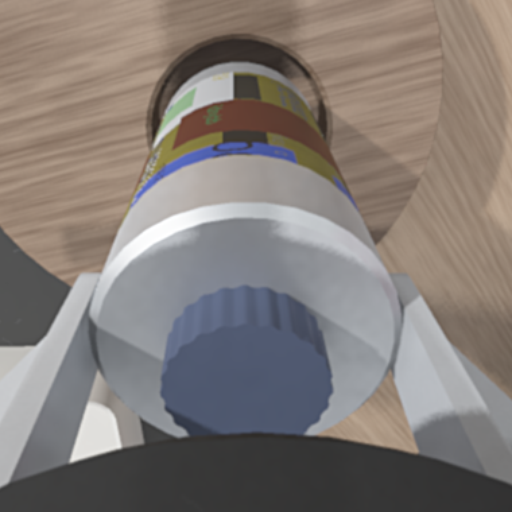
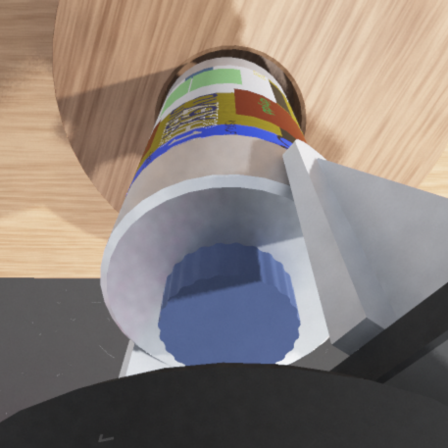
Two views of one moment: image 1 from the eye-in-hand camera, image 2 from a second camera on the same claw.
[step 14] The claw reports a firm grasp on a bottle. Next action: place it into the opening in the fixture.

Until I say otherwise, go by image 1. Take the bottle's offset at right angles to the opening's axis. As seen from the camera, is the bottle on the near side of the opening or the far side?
far
